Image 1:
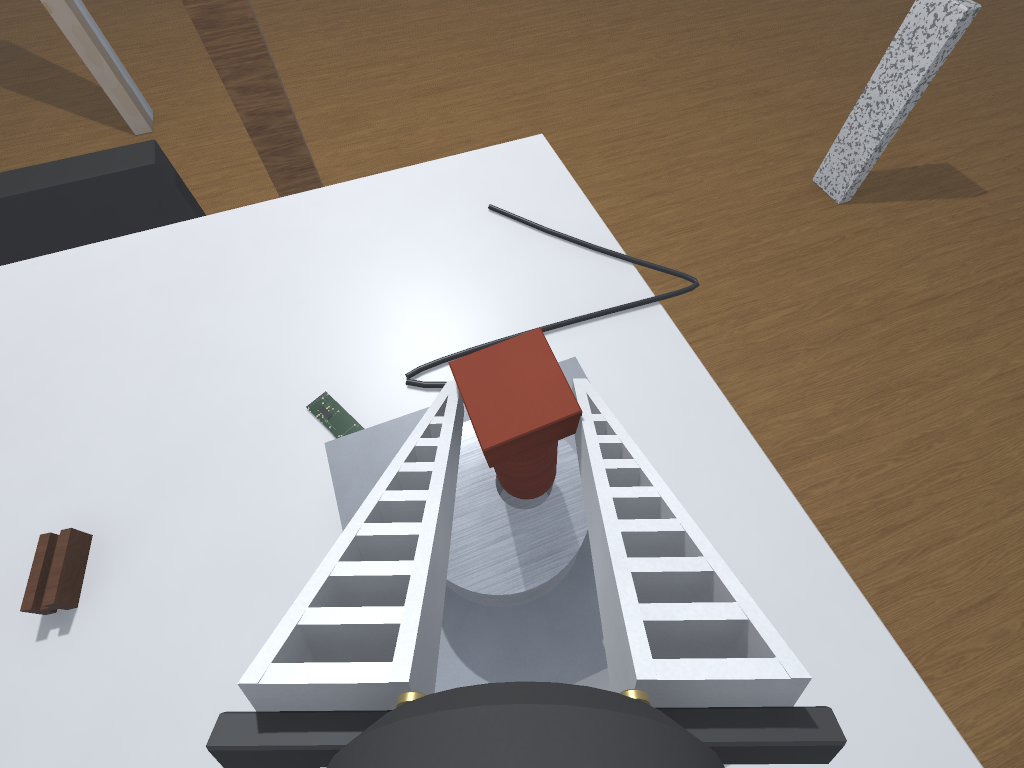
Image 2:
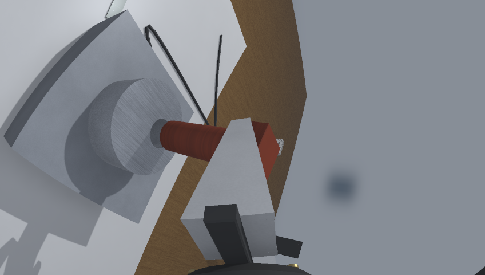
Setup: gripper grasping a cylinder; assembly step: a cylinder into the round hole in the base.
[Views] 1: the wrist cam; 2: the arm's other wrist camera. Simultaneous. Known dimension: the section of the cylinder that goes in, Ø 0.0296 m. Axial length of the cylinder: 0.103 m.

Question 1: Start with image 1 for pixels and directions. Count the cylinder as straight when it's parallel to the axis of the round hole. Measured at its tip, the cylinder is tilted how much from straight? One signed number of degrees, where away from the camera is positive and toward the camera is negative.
+7°

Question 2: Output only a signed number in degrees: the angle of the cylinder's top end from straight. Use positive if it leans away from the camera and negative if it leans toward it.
-7

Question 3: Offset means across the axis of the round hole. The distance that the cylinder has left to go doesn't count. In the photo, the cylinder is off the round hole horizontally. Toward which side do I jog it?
The left side

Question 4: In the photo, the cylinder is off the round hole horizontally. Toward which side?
The right side

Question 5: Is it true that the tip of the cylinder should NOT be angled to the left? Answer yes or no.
no

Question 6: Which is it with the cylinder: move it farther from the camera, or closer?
Move it closer to the camera, 1 mm.

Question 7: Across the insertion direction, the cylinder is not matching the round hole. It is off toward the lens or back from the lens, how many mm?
Back from the lens, 1 mm.

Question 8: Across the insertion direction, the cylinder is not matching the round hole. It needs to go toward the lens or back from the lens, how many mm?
Toward the lens, 1 mm.
